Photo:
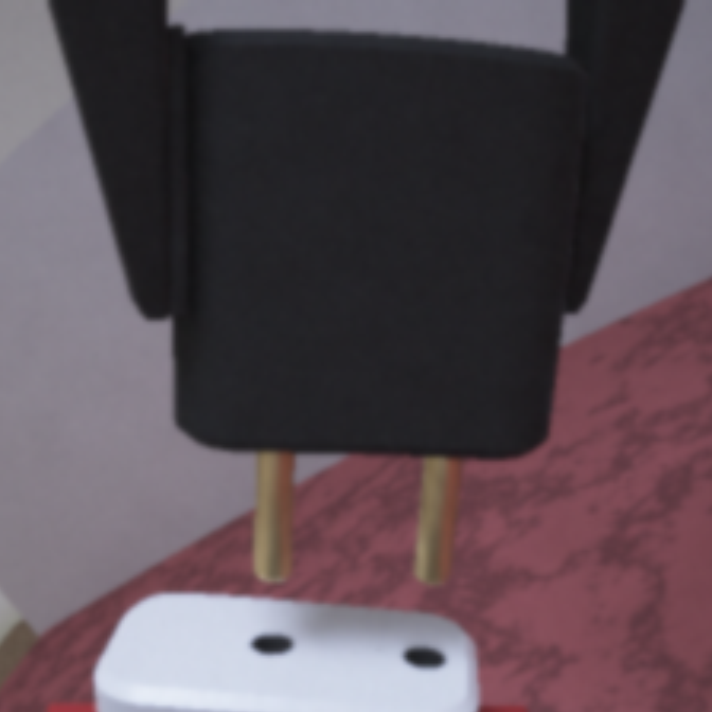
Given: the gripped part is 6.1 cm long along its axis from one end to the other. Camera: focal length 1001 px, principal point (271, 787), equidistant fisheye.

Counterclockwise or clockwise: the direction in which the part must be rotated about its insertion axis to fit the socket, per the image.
clockwise
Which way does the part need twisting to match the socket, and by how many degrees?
Clockwise, 9°
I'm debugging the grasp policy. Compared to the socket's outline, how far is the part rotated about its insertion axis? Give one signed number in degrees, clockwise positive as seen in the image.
-9°
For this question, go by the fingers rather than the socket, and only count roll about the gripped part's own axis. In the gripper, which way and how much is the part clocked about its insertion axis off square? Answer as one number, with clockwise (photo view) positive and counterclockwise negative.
17°
